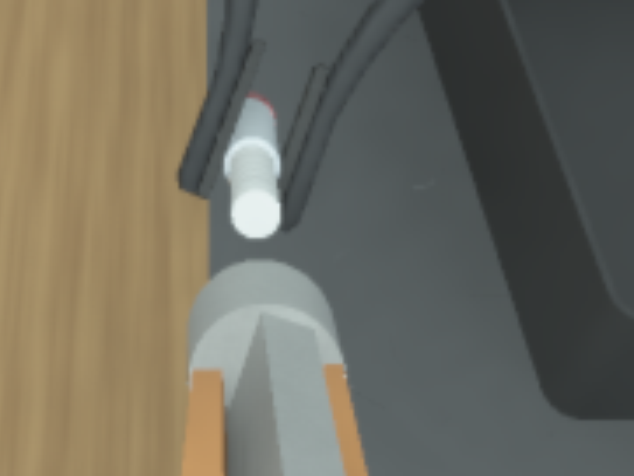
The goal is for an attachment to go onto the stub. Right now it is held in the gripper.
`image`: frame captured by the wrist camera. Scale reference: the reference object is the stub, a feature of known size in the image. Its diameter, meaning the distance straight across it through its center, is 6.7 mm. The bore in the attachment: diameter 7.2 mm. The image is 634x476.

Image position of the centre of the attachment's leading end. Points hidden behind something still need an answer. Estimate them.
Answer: [260, 332]

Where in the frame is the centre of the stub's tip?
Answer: [256, 214]

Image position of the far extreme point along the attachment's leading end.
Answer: [266, 404]

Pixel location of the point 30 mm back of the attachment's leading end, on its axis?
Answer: [275, 446]

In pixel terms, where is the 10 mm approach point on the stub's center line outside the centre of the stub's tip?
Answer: [258, 237]

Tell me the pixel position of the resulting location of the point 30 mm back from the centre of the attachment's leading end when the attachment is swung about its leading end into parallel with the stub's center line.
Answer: [269, 448]

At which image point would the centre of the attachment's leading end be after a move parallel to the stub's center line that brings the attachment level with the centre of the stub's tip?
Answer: [251, 205]

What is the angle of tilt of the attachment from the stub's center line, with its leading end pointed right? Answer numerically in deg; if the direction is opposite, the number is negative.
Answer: -1.1

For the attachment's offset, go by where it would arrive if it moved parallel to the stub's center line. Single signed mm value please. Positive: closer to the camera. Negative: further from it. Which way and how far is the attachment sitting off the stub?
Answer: 1.3

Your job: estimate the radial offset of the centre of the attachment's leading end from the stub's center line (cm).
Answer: 0.14 cm
